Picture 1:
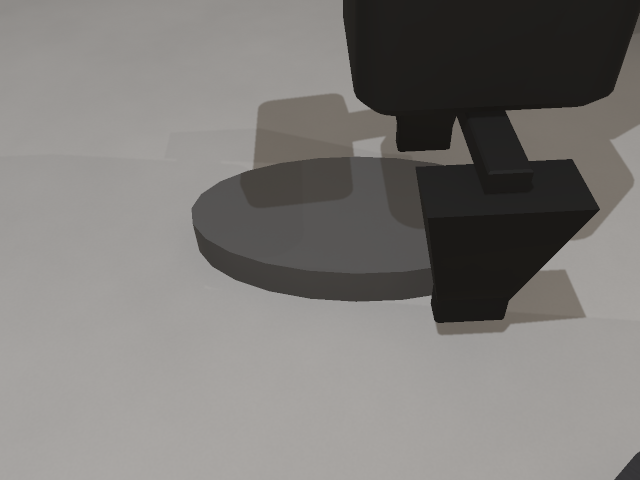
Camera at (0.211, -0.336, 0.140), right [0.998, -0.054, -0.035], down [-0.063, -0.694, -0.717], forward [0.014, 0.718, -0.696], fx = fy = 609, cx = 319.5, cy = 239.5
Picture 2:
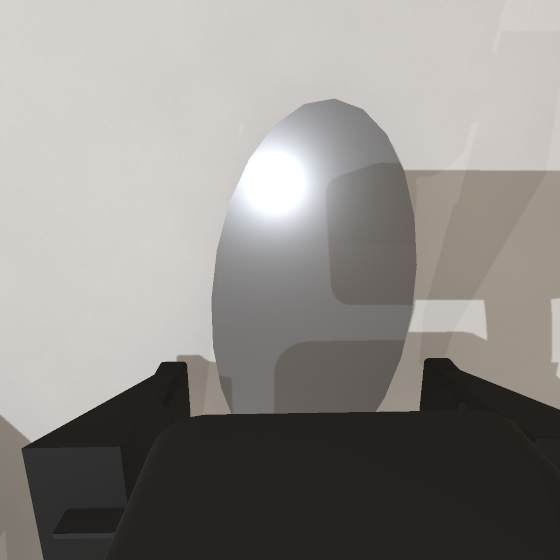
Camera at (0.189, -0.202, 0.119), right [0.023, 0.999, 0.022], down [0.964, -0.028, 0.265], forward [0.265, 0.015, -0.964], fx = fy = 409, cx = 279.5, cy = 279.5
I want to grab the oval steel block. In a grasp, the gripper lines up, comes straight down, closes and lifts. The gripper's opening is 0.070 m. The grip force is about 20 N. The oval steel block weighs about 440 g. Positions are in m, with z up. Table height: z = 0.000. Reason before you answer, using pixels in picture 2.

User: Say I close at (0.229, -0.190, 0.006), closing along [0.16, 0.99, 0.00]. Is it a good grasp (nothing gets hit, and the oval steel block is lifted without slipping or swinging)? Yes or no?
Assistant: Open fingertips: (194, 293) and (429, 323)
Their height above the table: 0.006 m
Way in: clear.
The fingers overlap it by 0.007 m from their tips.
Width at the pads: 0.055 m
Once gripped, the pads press on it head-on.
Weight: about 440 g
Center of mass: (310, 299), 0.003 m horizontally from the middle of where it's gripped
The pads can hold that.
Answer: Yes
